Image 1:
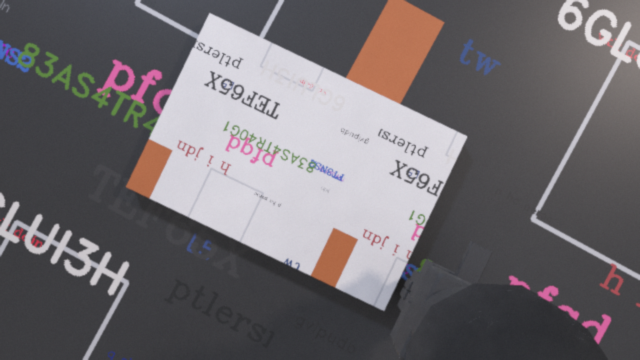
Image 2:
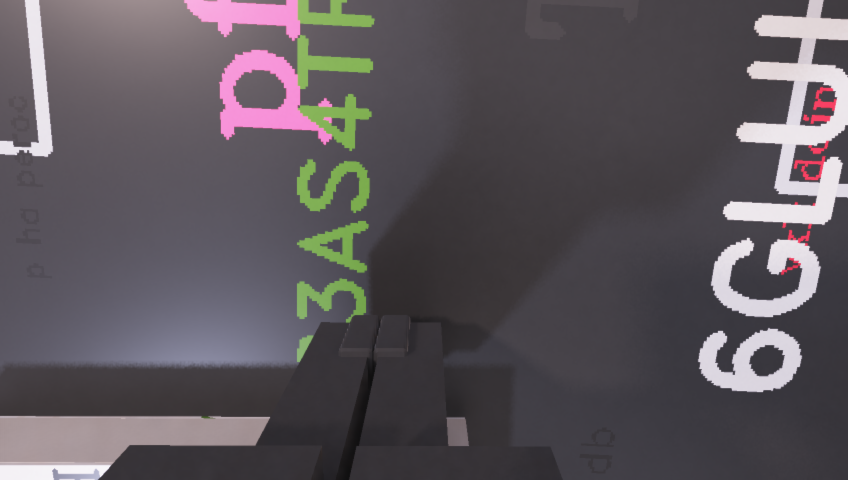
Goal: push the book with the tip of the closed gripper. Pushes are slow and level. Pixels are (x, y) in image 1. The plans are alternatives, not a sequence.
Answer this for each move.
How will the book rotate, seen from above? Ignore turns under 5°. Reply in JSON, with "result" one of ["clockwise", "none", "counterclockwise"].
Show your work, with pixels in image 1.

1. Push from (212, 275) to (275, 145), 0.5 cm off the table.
Center of mass: (297, 162)
Looking along the push, its line passes 1.8 cm left of the center of mass.
Pushing on the left turns it clockwise.
Answer: {"result": "clockwise"}

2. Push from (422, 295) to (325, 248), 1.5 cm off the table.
Center of mass: (297, 162)
Looking along the push, its line passes 4.2 cm left of the center of mass.
Pushing on the left turns it clockwise.
Answer: {"result": "clockwise"}

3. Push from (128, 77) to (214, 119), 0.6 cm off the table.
Center of mass: (297, 162)
Looking along the push, its line passes 0.2 cm left of the center of mass.
That leaves almost no lever to turn it.
Answer: {"result": "none"}

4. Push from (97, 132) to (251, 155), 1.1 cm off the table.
Center of mass: (297, 162)
The line of the push goes through the center of mass.
That leaves almost no lever to turn it.
Answer: {"result": "none"}

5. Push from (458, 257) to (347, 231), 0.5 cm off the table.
Center of mass: (297, 162)
Looking along the push, its line passes 3.6 cm left of the center of mass.
Pushing on the left turns it clockwise.
Answer: {"result": "clockwise"}

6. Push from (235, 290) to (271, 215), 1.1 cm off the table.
Center of mass: (297, 162)
The line of the push goes through the center of mass.
That leaves almost no lever to turn it.
Answer: {"result": "none"}

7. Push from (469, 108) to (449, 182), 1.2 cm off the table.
Center of mass: (297, 162)
Looking along the push, its line passes 9.8 cm left of the center of mass.
Pushing on the left turns it clockwise.
Answer: {"result": "clockwise"}

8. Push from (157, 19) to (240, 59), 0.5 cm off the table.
Center of mass: (297, 162)
Looking along the push, its line passes 4.5 cm left of the center of mass.
Pushing on the left turns it clockwise.
Answer: {"result": "clockwise"}
